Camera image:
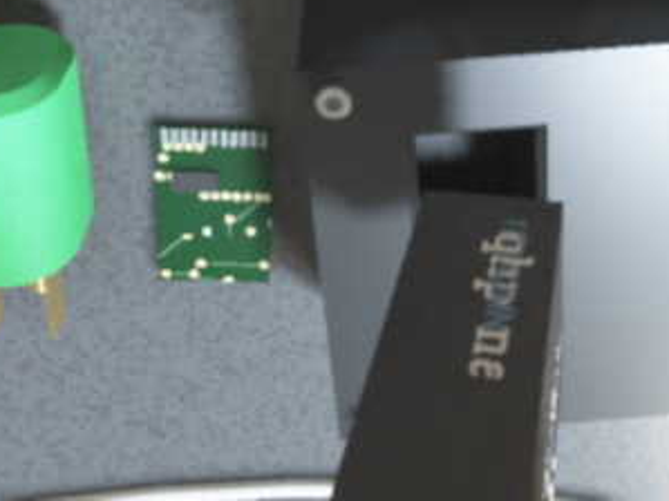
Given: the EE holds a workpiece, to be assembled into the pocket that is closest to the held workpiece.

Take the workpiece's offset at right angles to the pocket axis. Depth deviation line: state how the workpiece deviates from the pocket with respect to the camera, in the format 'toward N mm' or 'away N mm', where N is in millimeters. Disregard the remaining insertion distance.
toward 8.1 mm
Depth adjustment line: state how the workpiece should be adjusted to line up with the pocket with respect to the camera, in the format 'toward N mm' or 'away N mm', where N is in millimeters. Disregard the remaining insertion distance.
away 8.1 mm
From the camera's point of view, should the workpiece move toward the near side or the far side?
Toward the far side.
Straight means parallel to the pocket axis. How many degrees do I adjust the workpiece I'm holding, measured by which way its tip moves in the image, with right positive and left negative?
-15°
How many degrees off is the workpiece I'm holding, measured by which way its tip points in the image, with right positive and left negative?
15°
